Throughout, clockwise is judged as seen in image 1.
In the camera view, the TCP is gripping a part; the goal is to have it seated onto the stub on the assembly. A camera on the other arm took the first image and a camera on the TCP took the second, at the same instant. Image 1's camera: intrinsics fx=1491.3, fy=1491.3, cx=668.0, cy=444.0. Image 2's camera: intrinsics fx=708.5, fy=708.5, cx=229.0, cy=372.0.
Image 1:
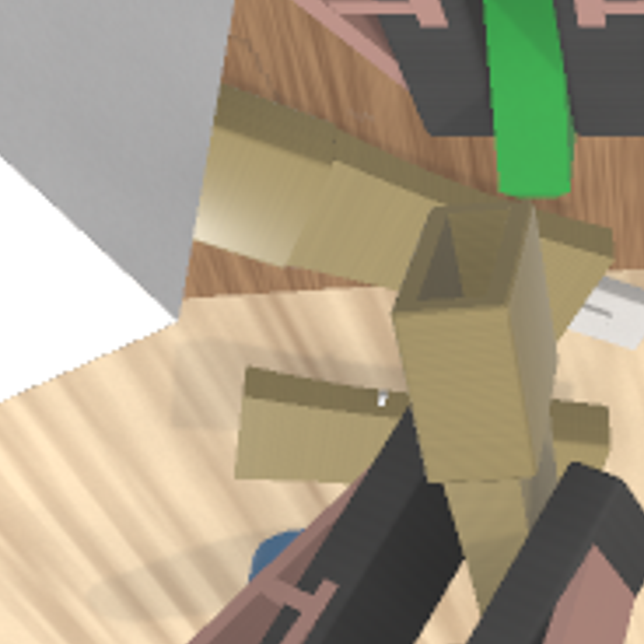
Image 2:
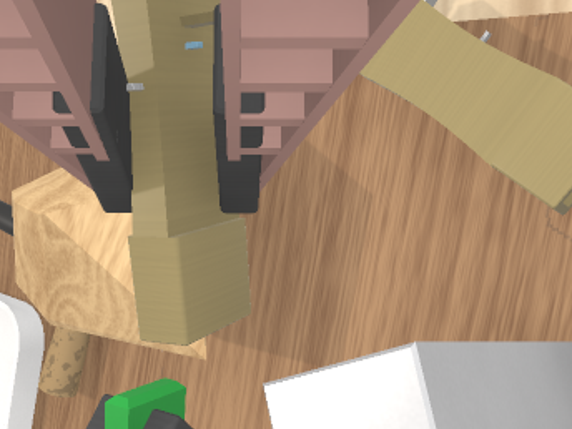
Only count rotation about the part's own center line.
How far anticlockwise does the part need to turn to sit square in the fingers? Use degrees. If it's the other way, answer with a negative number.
-31
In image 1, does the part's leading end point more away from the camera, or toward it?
toward
